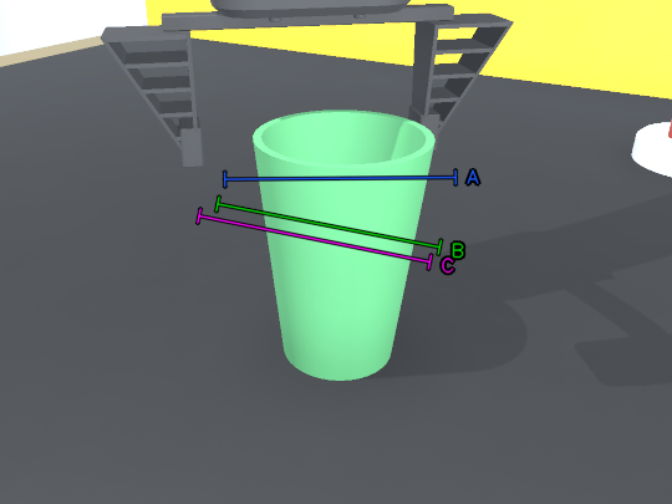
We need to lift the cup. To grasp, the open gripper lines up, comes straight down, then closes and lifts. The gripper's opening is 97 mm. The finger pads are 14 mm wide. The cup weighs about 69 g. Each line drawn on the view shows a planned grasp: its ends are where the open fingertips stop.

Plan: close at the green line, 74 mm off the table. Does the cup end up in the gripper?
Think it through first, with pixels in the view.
Open fingertips: (217, 204) and (439, 247)
Way in: clear.
The fingers overlap it by 31 mm from their tips.
Width at the pads: 65 mm
Once gripped, the pads press on it about 20° from head-on.
Weight: about 69 g
Center of mass: (339, 253), 21 mm horizontally from the middle of where it's gripped
The pads can hold that.
Answer: Yes.
